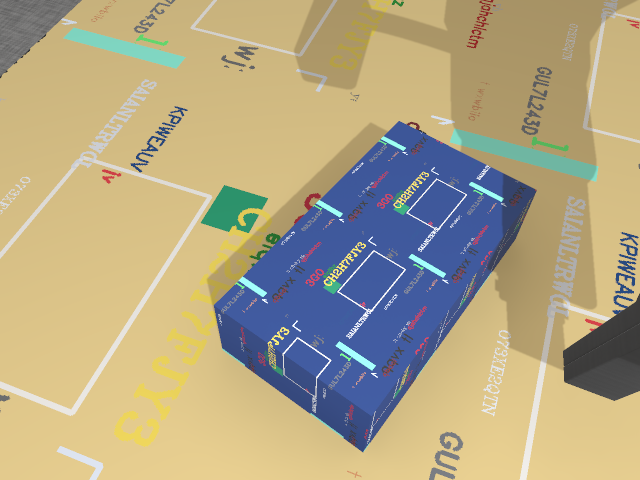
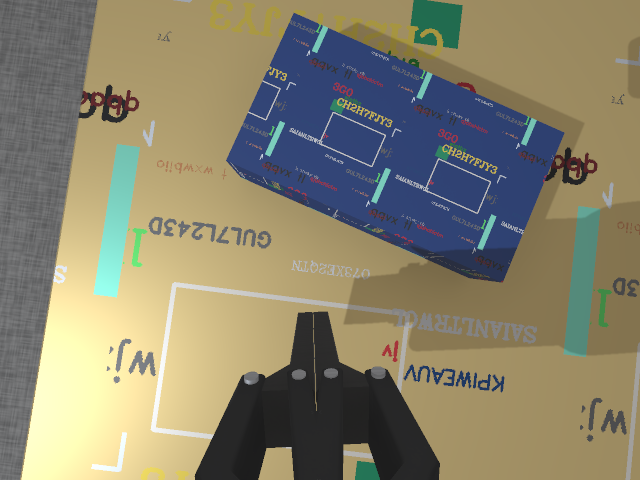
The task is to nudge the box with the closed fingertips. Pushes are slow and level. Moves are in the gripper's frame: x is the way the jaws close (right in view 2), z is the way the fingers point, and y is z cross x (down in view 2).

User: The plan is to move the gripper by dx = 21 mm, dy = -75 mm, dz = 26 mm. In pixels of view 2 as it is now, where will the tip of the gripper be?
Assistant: (353, 158)

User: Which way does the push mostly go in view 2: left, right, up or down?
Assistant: up

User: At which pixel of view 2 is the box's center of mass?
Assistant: (389, 156)

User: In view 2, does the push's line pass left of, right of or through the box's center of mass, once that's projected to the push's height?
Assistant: Left of it

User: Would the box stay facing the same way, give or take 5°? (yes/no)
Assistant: no
